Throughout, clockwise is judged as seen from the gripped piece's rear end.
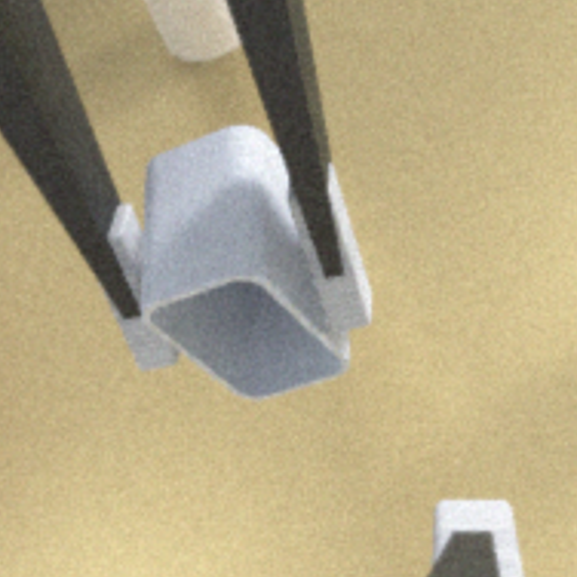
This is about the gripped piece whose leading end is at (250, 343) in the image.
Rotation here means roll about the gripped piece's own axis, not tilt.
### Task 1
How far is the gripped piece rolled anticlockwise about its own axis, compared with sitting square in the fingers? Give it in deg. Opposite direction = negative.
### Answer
-13.6
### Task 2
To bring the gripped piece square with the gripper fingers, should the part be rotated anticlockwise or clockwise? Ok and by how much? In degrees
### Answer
13.6 degrees anticlockwise
